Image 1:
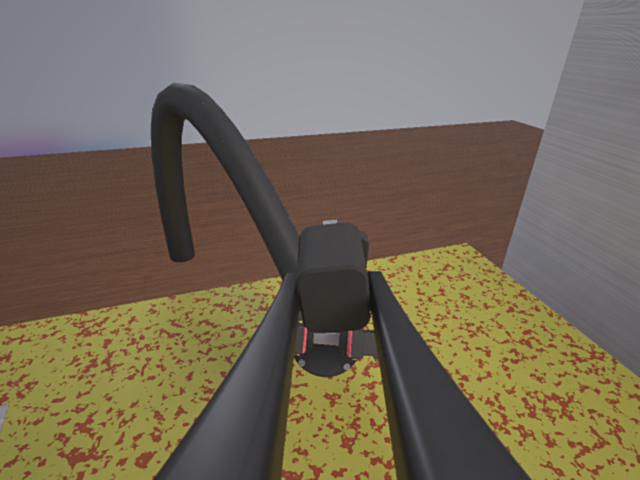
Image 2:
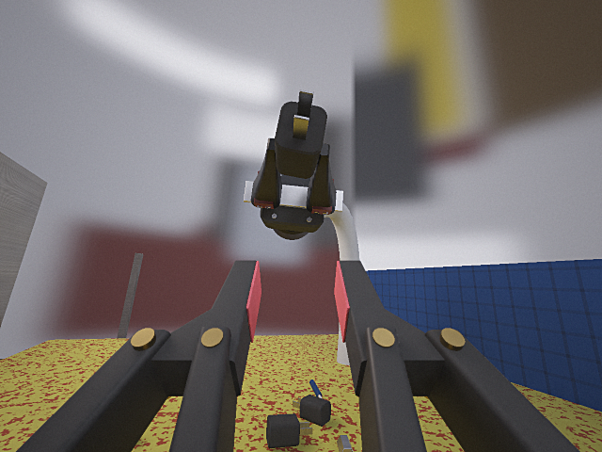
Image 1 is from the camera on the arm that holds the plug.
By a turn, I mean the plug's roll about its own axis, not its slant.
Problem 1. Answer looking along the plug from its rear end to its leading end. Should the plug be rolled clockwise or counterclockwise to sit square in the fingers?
clockwise
